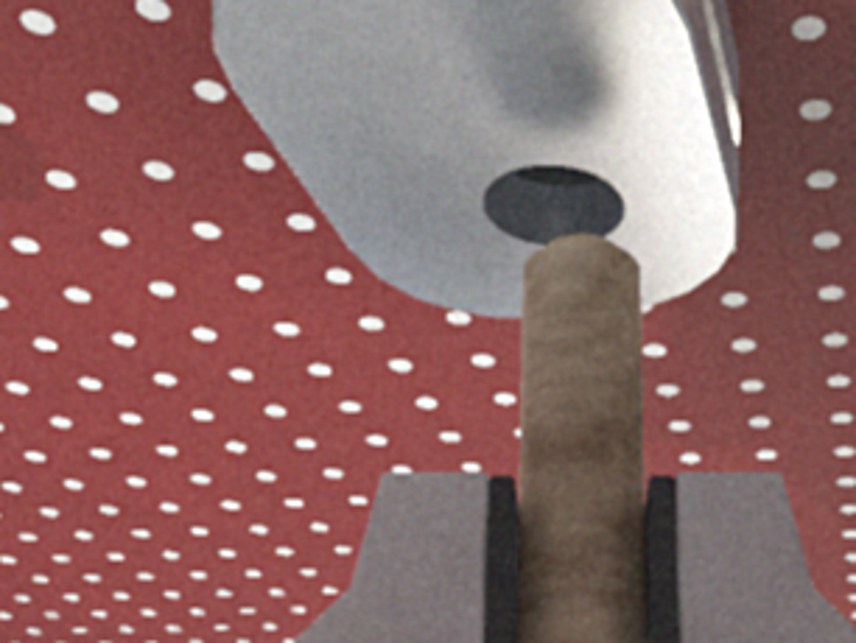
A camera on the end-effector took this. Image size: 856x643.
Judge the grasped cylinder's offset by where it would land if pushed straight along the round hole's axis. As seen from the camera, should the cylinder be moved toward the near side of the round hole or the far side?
far
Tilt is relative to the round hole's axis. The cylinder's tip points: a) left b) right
a
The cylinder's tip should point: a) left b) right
b
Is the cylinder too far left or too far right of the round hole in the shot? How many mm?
Right, 3 mm
